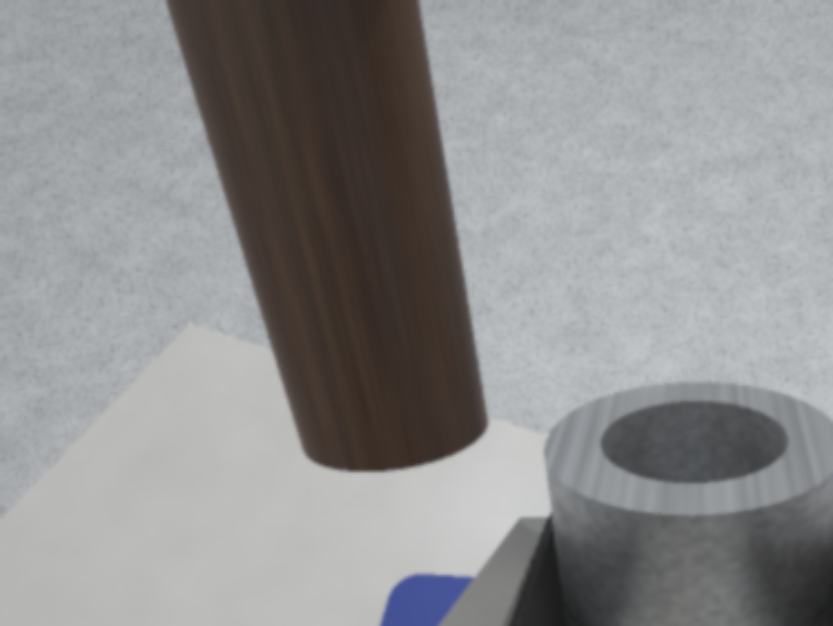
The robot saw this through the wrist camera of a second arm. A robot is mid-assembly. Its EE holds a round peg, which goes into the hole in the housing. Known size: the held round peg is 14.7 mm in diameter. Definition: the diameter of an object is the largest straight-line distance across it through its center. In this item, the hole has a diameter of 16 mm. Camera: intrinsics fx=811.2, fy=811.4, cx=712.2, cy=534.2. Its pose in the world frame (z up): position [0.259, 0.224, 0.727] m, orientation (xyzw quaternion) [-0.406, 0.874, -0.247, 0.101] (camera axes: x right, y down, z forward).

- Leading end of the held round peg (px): (398, 430)
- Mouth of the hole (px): (694, 438)
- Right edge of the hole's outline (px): (784, 428)
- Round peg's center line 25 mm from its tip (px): (318, 88)
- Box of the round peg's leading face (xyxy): [302, 396, 488, 472]
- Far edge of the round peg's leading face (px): (406, 396)
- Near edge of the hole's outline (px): (715, 482)
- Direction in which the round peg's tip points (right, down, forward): [0.00, 0.84, 0.54]
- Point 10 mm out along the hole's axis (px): (692, 323)
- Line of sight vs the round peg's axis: 67 degrees
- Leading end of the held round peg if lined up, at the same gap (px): (694, 422)
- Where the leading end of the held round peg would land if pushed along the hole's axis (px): (401, 446)
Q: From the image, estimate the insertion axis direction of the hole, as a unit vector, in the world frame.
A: [-0.36, 0.27, -0.89]
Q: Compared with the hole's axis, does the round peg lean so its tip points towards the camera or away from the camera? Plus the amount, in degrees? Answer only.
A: 0 degrees
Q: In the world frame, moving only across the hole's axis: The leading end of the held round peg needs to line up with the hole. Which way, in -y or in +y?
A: -y
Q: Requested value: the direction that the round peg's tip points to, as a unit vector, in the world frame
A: [-0.36, 0.27, -0.89]
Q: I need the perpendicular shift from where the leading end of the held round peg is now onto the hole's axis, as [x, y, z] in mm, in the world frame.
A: [-15.0, -19.6, 0.1]
